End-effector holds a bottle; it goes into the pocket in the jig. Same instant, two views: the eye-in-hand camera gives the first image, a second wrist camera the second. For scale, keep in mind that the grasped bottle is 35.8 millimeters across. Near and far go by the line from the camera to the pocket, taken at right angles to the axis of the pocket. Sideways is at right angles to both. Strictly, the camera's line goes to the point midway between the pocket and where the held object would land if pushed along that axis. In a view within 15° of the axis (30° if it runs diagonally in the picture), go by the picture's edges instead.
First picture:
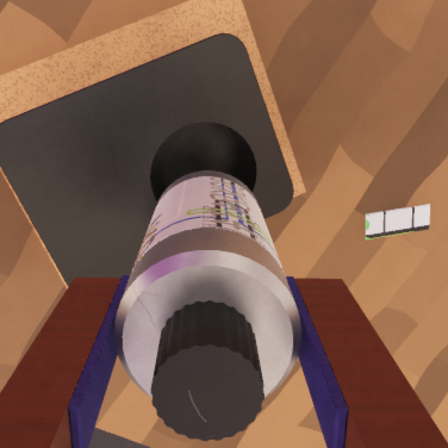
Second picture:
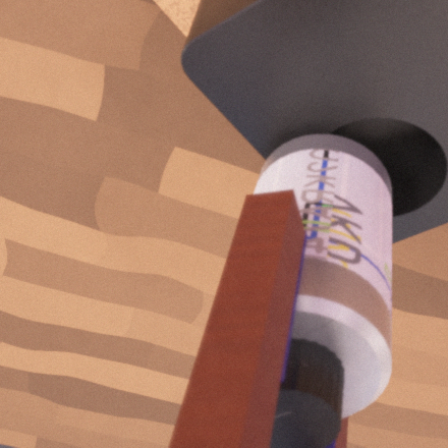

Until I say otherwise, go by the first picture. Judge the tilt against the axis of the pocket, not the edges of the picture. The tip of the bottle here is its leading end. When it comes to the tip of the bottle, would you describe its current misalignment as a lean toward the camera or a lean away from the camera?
Away
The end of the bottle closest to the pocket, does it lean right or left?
It leans right.
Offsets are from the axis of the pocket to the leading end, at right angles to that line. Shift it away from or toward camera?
Toward
